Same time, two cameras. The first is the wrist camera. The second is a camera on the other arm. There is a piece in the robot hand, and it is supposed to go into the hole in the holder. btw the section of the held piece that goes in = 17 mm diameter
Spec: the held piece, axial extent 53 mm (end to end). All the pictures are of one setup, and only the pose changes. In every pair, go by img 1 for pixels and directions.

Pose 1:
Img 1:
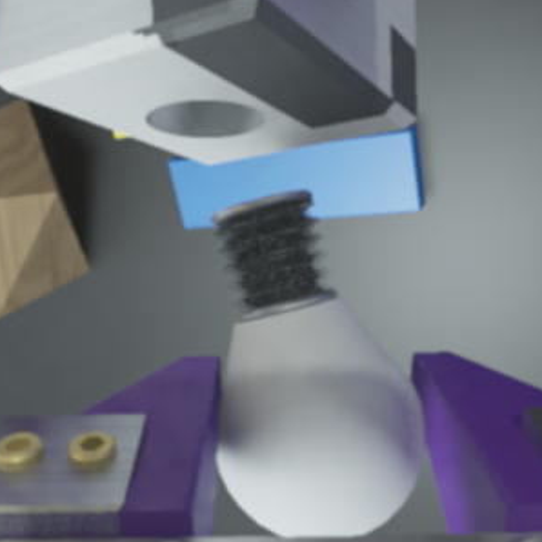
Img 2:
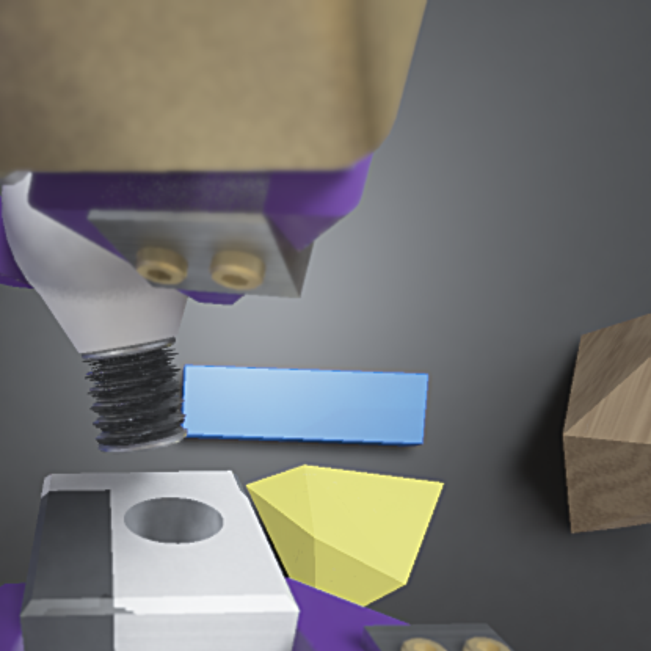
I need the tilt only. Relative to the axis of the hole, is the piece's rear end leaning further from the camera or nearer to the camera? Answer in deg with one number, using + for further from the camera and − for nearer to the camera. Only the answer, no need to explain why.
4.3
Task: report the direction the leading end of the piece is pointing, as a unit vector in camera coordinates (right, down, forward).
[-0.25, -0.97, -0.06]

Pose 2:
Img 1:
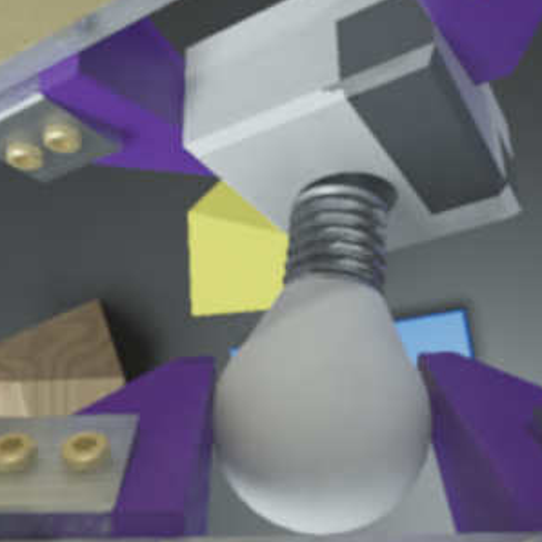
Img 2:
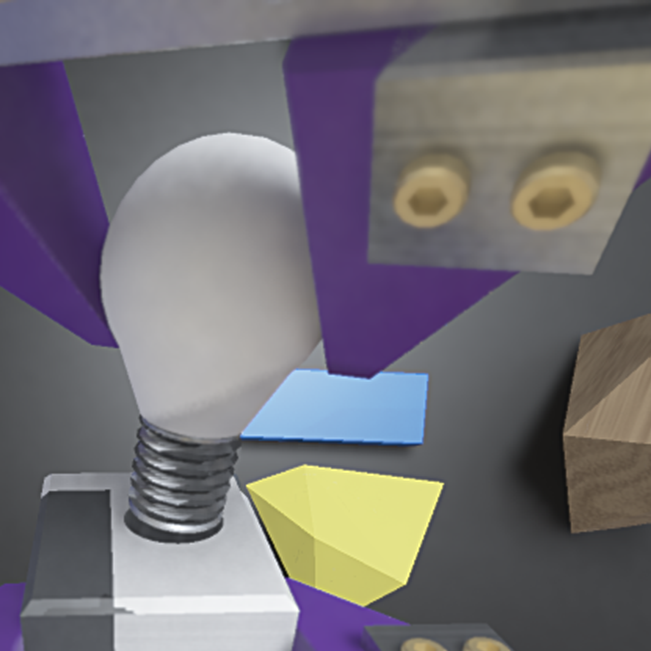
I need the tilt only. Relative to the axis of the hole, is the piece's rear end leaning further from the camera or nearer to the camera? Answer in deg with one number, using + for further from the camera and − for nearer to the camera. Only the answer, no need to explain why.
0.0
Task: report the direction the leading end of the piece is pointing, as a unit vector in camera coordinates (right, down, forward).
[0.12, -0.93, 0.35]

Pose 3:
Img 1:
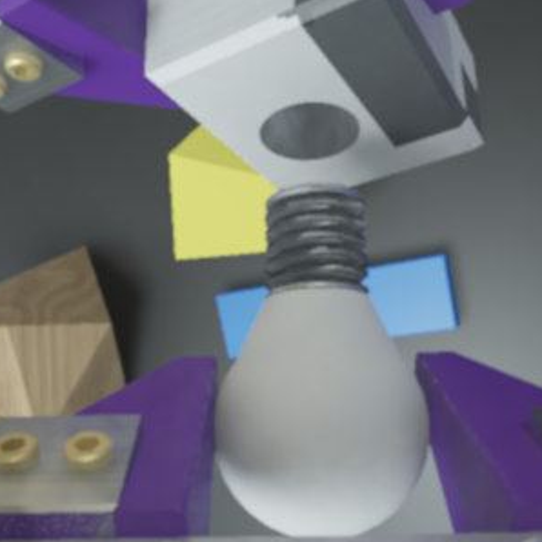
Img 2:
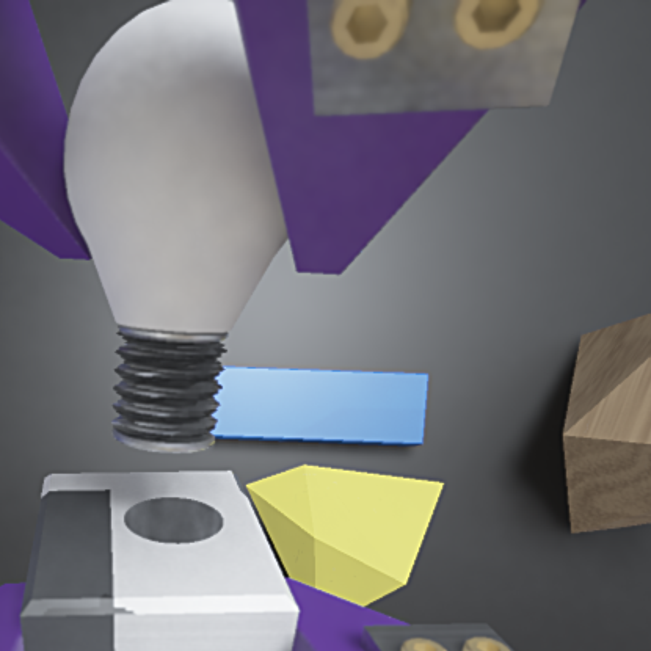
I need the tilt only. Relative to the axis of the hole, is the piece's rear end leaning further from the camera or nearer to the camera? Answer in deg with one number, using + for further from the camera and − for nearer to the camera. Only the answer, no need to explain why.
7.0
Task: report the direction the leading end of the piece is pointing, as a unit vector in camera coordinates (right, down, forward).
[-0.01, -0.98, 0.20]

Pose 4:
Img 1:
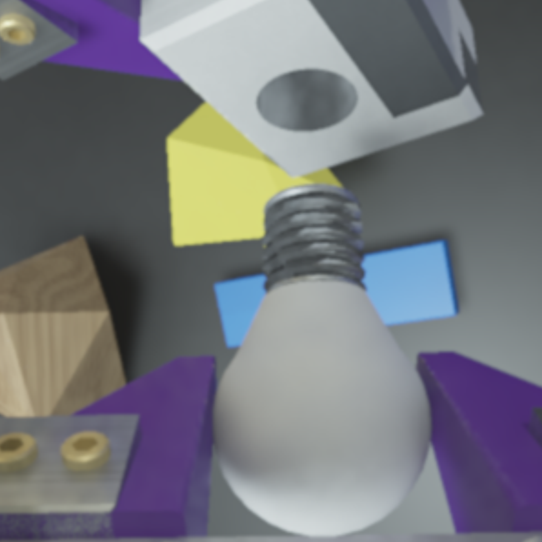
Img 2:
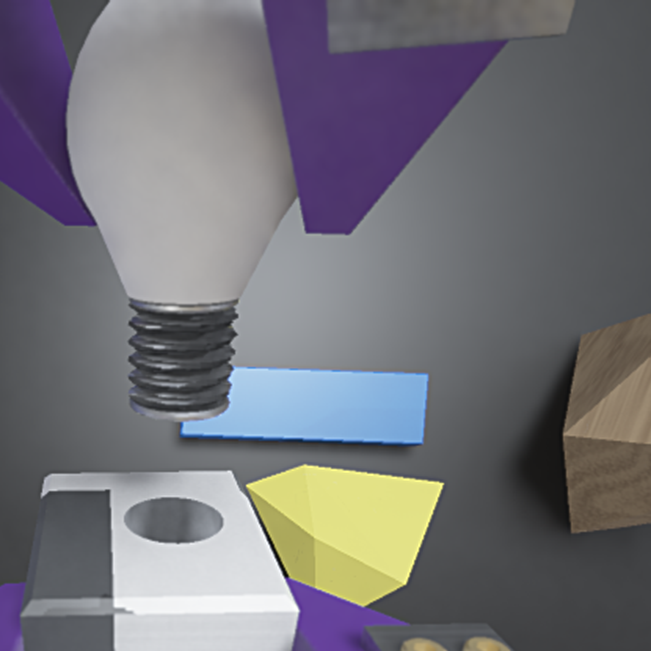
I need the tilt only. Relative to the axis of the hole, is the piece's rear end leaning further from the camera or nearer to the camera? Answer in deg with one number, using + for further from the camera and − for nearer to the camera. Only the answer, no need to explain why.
0.0
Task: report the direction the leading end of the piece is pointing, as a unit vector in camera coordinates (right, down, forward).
[-0.01, -0.95, 0.32]

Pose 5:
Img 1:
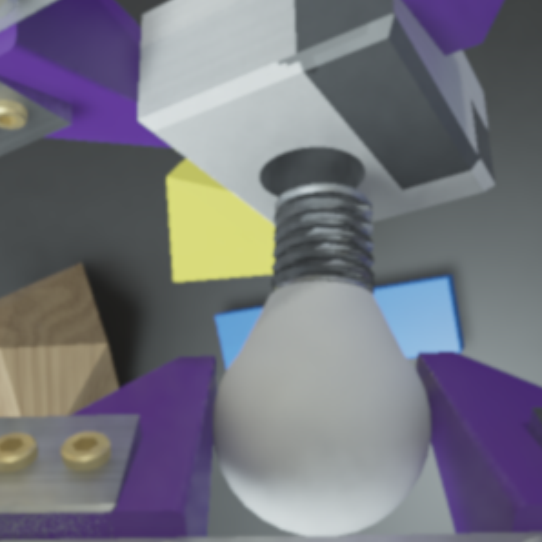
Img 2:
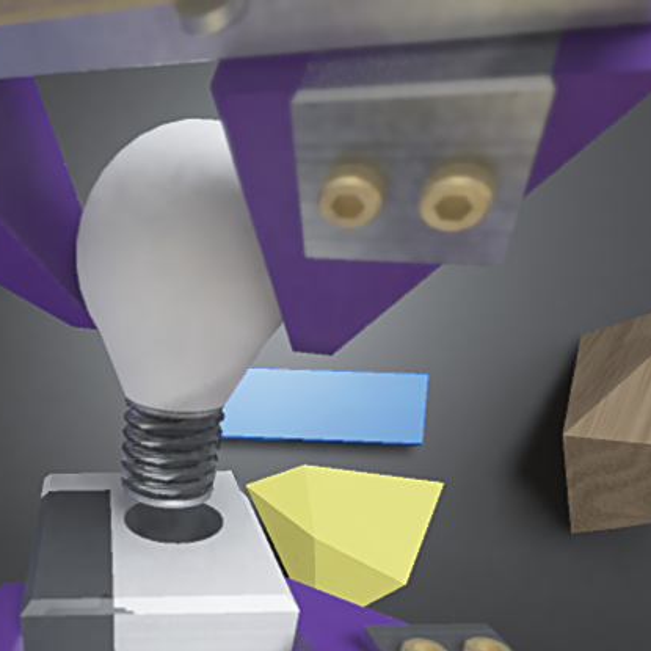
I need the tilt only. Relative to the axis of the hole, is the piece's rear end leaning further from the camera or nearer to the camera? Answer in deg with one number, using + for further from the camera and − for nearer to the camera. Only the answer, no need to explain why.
0.6
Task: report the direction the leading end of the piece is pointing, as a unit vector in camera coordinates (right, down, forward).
[0.04, -0.95, 0.30]
